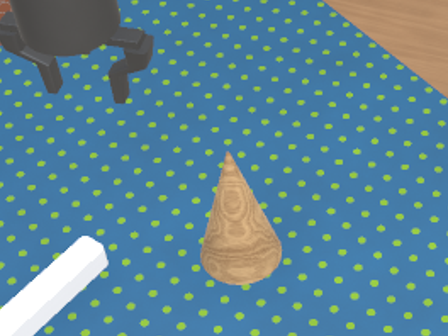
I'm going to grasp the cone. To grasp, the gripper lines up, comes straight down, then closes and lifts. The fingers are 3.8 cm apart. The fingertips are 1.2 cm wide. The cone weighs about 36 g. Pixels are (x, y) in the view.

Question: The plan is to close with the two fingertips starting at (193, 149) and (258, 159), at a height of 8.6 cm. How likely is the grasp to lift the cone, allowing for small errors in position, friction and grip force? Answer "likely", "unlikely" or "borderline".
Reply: borderline
